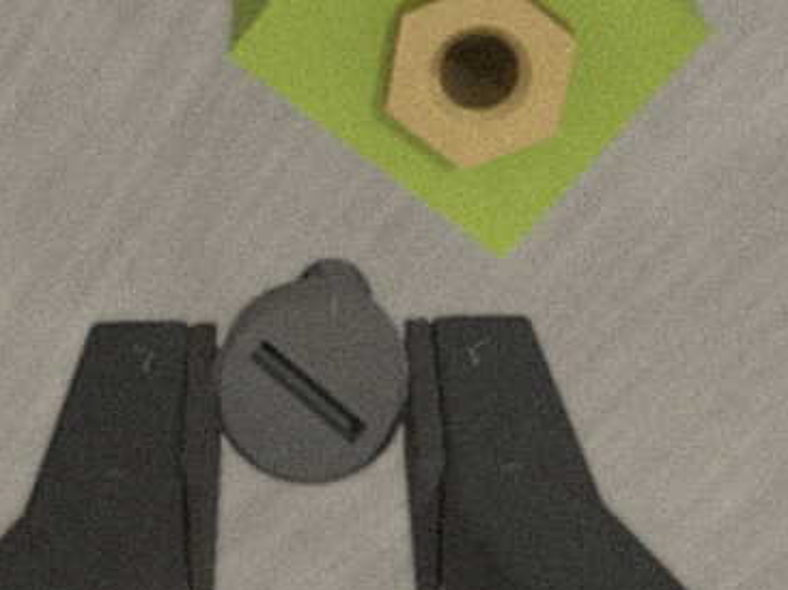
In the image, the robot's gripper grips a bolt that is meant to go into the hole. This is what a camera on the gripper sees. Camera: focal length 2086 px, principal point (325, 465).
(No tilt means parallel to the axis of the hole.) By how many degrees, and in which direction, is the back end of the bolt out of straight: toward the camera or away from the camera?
17°, toward the camera

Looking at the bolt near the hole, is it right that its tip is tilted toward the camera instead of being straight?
No

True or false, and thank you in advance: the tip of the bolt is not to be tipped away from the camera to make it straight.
True

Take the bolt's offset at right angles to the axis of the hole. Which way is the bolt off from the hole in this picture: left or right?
left
